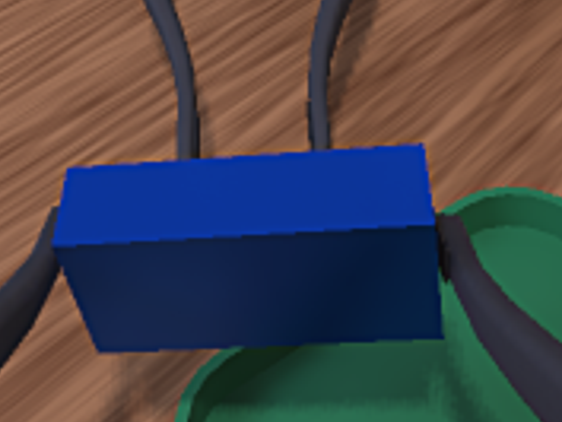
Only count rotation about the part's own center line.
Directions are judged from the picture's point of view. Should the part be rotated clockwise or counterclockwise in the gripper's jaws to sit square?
clockwise
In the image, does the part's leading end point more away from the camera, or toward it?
away
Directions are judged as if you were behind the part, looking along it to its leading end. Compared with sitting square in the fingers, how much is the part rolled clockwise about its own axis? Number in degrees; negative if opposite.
-9
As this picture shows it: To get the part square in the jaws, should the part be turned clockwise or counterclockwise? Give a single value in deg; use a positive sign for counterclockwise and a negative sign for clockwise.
-9
